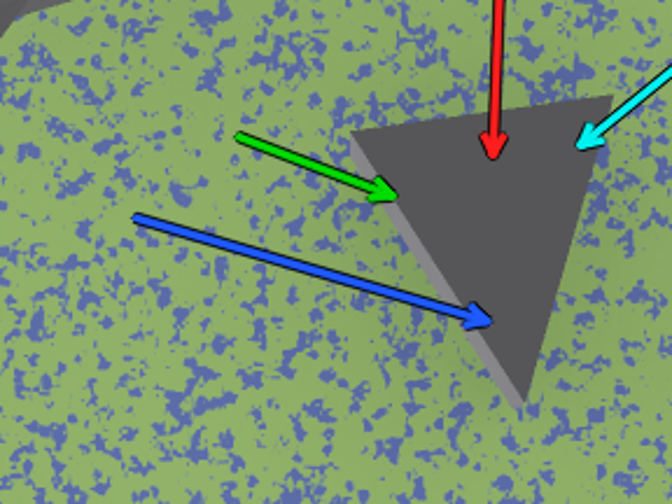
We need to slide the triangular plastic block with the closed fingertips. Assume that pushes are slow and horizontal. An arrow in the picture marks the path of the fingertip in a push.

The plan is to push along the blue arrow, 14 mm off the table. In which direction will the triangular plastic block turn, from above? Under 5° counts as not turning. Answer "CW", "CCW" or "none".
CCW
